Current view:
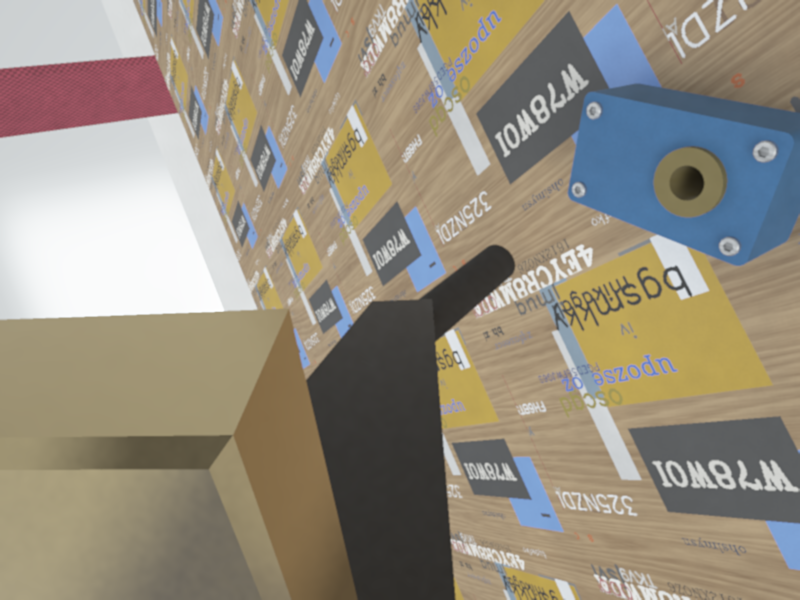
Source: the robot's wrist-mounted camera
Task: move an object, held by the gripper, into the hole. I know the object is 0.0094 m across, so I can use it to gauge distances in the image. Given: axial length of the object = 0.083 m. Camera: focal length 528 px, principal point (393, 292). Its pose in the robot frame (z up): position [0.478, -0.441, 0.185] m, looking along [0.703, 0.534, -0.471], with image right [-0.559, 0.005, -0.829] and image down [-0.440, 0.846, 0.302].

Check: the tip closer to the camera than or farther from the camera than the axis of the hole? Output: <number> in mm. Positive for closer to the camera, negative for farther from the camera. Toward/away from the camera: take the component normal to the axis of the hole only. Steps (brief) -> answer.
Tip at (498, 261), hole at (686, 183)
Gap along the axis ≈ 71.4 mm
Pushed straight in, it lands at (665, 199)
Its miss has a component of 25.1 px farther from the camera
Scale that way ≈ 3.16 px/mm
Offset = 25.1 / 3.16 = 7.9 mm
So: -7.9
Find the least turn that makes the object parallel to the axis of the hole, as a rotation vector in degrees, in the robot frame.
[3, 17, 0]
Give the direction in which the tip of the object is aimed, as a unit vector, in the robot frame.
[0.29, -0.04, -0.96]
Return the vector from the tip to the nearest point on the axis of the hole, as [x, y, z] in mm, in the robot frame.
[-4.8, -6.8, 0.0]
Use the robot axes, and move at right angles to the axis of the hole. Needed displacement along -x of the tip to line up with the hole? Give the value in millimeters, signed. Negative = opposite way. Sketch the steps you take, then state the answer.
Move down in the image ≈ -2.5 mm, along [-0.61, 0.79, 0.00]
Move farther from the camera ≈ -7.9 mm, along [0.79, 0.61, 0.00]
x: -2.5 × -0.61 + -7.9 × 0.79 = -4.7 mm
So: 4.7
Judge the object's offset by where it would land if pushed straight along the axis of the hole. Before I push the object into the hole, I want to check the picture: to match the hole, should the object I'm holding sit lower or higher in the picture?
higher
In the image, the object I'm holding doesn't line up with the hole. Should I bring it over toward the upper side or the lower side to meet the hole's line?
upper
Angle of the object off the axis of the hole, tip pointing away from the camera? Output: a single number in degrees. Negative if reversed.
12
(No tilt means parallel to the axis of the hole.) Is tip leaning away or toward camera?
away
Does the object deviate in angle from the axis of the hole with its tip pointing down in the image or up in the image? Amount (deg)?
Up, 12 degrees
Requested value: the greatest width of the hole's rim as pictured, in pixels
35 px
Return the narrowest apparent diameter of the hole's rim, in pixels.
35 px
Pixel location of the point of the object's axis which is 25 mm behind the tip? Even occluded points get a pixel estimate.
(440, 309)
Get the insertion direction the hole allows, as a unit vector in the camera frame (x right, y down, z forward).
[0.83, -0.30, 0.47]
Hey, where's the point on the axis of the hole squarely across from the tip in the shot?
(515, 244)
